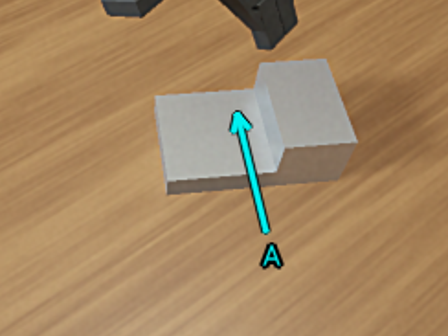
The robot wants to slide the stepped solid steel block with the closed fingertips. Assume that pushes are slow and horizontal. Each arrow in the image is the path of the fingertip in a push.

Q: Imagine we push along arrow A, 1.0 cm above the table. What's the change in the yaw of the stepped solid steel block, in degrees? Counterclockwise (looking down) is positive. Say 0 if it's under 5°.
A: -40
